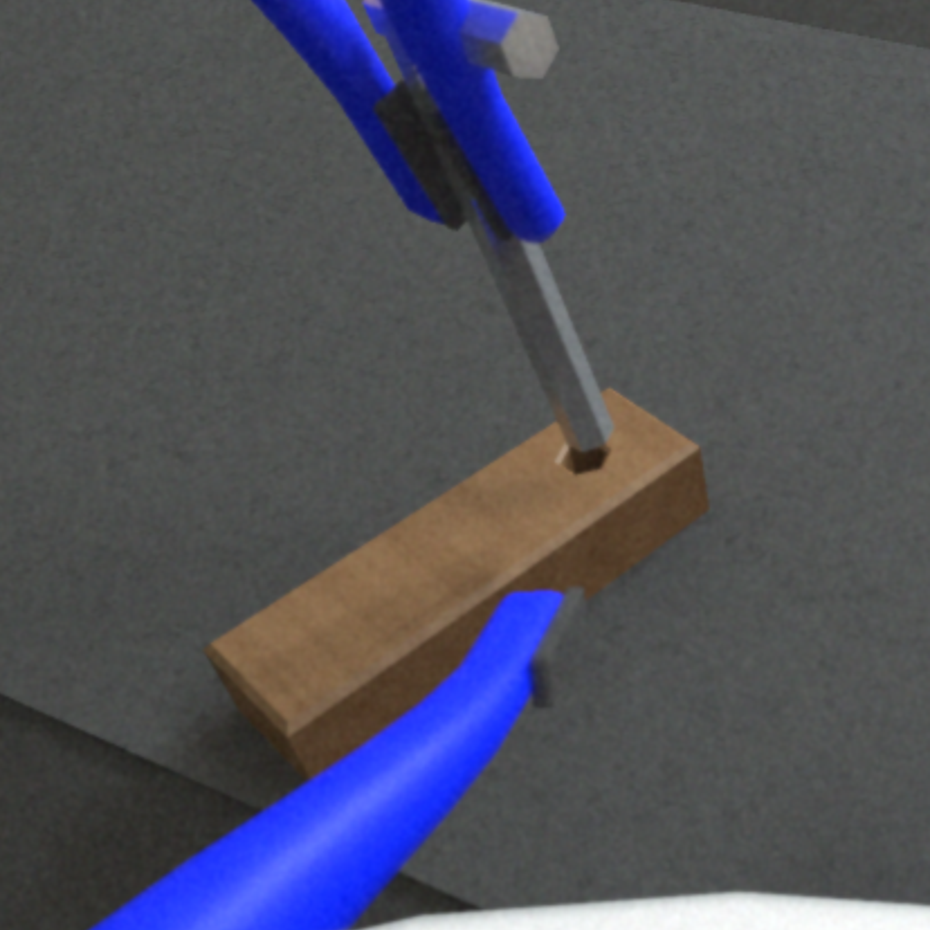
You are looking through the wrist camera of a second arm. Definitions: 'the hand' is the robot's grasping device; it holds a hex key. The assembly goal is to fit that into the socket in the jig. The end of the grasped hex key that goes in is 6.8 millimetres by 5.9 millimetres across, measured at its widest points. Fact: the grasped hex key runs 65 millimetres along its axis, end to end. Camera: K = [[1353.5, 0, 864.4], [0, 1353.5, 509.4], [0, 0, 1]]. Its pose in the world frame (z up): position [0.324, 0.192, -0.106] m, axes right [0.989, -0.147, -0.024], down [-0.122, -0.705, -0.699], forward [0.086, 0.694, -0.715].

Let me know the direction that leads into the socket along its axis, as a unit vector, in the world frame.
[0.00, 0.00, -1.00]

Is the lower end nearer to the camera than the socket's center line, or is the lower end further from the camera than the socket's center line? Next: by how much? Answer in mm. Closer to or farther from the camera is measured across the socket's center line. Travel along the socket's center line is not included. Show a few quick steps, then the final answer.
Lower end at [591, 437], socket at [583, 455]
Gap along the axis ≈ 11.2 mm
Pushed straight in, it lands at [604, 494]
Its miss has a component of 42.6 px nearer to the camera
Scale that way ≈ 4.66 px/mm
Offset = 42.6 / 4.66 = 9.1 mm
Final answer: 9.1 mm nearer

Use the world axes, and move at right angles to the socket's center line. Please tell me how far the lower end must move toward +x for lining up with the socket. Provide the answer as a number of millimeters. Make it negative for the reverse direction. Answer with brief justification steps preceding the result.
Move to the right ≈ -1.7 mm, along [0.99, 0.15, 0.00]
Move further from the camera ≈ 9.1 mm, along [-0.15, 0.99, 0.00]
x: -1.7 × 0.99 + 9.1 × -0.15 = -3.0 mm
Final answer: -3.0

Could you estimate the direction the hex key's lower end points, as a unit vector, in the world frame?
[0.15, -0.04, -0.99]

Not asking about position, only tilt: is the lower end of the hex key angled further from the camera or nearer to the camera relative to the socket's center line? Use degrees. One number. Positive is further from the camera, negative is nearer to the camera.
-4

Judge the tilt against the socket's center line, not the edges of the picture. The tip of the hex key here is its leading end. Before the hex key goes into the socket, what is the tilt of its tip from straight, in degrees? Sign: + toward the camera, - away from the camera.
+4°

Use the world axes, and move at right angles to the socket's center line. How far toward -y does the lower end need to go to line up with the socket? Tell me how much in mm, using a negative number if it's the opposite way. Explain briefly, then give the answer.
Move to the right ≈ -1.7 mm, along [0.99, 0.15, 0.00]
Move further from the camera ≈ 9.1 mm, along [-0.15, 0.99, 0.00]
y: -1.7 × 0.15 + 9.1 × 0.99 = 8.8 mm
Final answer: -8.8

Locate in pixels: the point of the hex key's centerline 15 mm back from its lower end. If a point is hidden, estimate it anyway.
[555, 352]

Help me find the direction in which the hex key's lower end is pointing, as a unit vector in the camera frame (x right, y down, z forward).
[0.18, 0.70, 0.69]

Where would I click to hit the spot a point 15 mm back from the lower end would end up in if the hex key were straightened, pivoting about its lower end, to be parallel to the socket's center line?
[572, 352]
